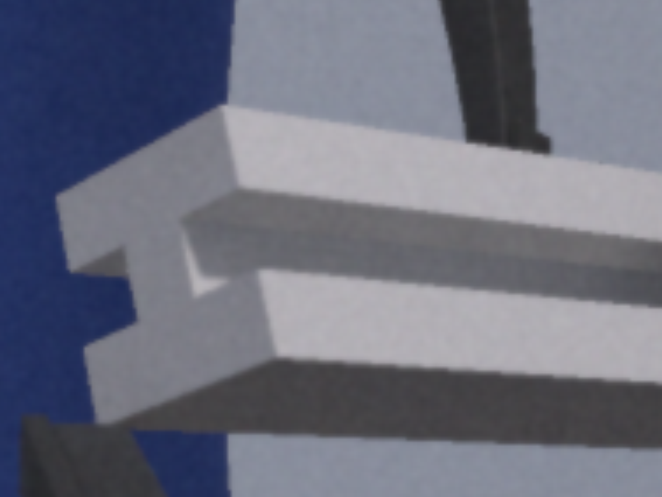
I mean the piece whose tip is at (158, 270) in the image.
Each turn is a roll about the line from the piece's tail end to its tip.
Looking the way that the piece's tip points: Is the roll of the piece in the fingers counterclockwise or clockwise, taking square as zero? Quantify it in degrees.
clockwise, 7°
